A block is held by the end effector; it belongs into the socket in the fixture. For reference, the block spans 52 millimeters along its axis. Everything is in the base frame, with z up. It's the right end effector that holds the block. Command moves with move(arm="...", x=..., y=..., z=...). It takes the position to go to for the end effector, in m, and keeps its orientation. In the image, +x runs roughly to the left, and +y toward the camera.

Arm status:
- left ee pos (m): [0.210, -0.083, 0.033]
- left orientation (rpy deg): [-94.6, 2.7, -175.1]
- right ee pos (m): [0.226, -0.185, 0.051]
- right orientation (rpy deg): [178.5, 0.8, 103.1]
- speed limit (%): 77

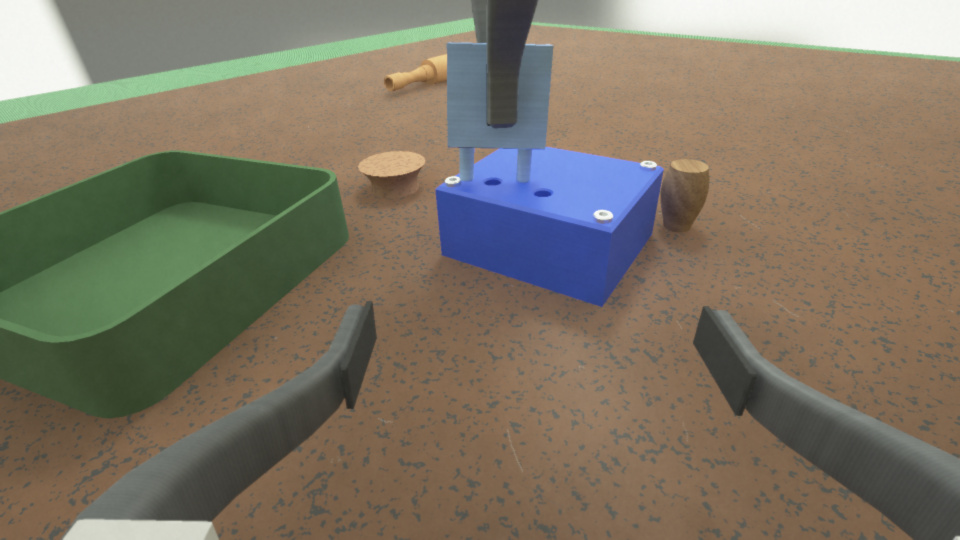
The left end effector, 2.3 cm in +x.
move(arm="left", x=0.233, y=-0.083, z=0.033)
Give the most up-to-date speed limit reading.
77%
